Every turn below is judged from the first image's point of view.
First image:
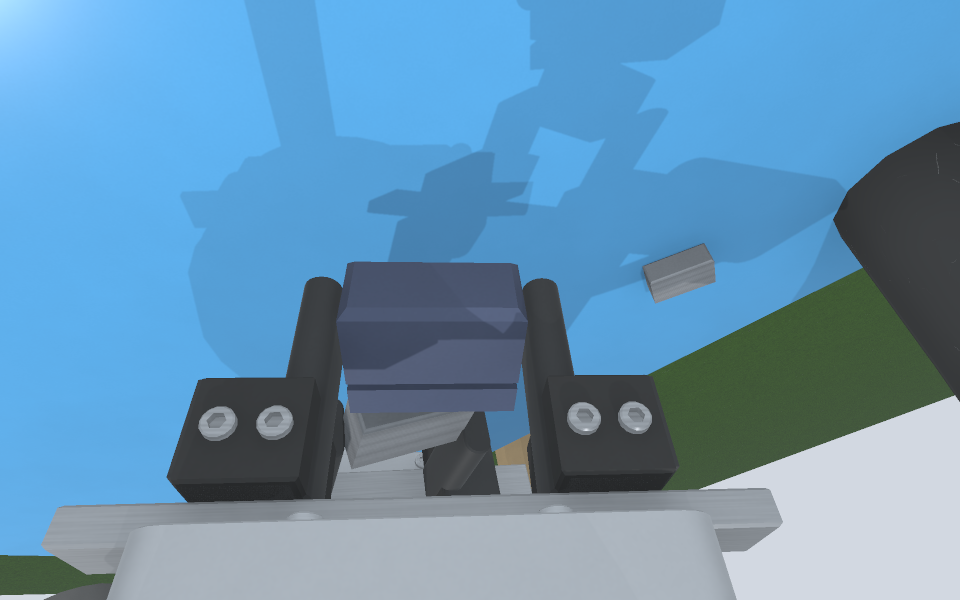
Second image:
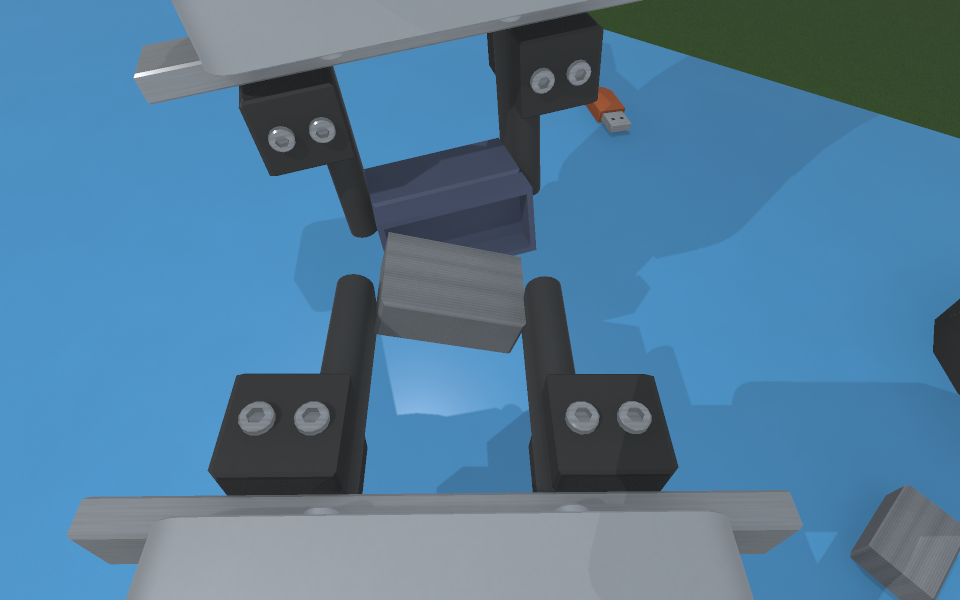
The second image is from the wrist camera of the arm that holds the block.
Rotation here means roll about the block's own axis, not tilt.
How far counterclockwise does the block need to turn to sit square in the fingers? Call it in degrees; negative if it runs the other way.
-14
